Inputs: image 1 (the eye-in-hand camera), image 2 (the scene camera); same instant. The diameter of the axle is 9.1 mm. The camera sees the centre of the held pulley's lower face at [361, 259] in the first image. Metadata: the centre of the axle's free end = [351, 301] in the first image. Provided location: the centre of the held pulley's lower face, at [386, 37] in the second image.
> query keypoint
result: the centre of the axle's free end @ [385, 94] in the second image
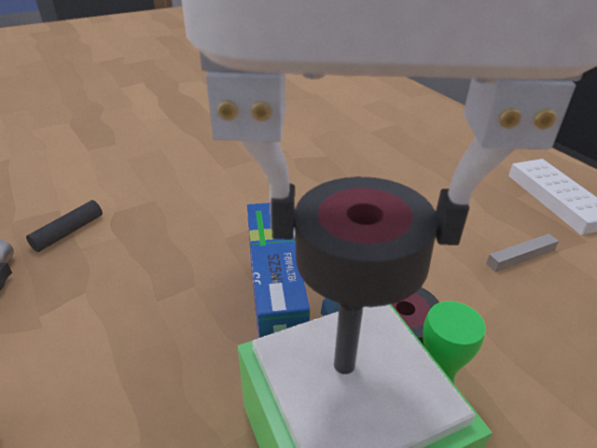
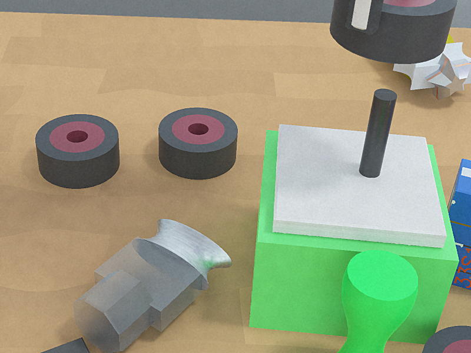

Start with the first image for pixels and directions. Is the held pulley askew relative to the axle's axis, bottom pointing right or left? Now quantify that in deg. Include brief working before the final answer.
Bottom at [361, 259]
10 mm back along its center line: [363, 236]
If it were straight, that would be at [364, 236]
The difference has a component of 1.1 px left
At about 3.18 px/mm, that's 1.1 / 3.18 = 0.3 mm
Its top leans asin(0.3 / 10) = 2° that way, so its bottom points right
Answer: 2° right

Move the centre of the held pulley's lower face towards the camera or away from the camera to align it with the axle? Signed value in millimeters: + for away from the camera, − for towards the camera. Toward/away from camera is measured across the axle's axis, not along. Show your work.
The first image: bottom at [361, 259], axle at [351, 301]
The second image: bottom at [386, 37], axle at [385, 94]
Let g be the gap along the axis, d the offset away from the first image's camera, and s the offset to the right in the first image
s ≈ 1.6 mm
In the first image it looks 13.9 mm out along the axis: 0.69 g + 0.73 d = 13.9
In the second image it looks 20.9 mm out along the axis: 0.86 g - 0.2 d - 0.46 s = 20.9
Solving: g = 24.3 mm, d = -3.9 mm
Answer: 3.9

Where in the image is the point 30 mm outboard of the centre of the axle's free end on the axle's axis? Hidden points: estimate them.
[359, 238]

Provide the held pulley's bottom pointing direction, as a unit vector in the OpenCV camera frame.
[0.02, 0.79, 0.61]

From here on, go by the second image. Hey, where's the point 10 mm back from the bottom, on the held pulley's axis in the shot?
[391, 13]

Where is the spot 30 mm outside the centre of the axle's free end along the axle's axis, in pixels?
[400, 25]

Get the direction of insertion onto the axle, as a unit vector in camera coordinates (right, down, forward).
[-0.06, 0.79, 0.61]

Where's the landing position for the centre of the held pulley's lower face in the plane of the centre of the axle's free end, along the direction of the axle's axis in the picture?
[375, 92]

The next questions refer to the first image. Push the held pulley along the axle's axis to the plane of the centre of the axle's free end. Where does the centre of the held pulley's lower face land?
[355, 309]
